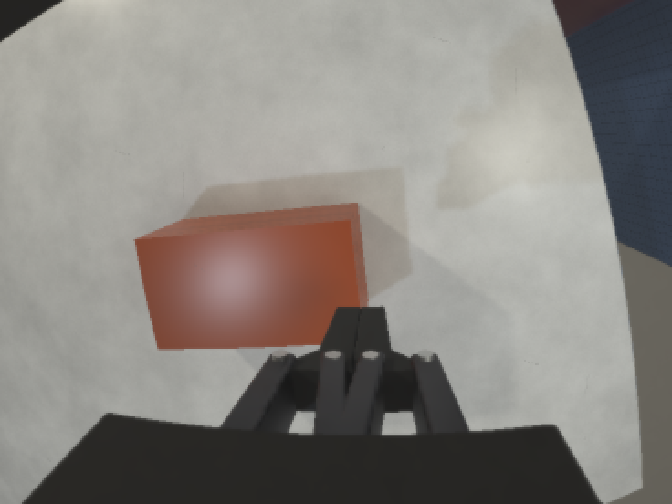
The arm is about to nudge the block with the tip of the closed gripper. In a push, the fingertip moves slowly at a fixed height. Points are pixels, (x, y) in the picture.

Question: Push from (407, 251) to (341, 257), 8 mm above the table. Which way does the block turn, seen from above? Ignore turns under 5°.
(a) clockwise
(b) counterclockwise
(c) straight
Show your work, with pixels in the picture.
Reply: In the picture, it goes mostly left.
The center of mass is at (259, 273). Projected to the push's height, it's at (269, 263).
The push's line passes through the center of mass.
Pushing left, through the center of mass, slides it with almost no turn.
Answer: c
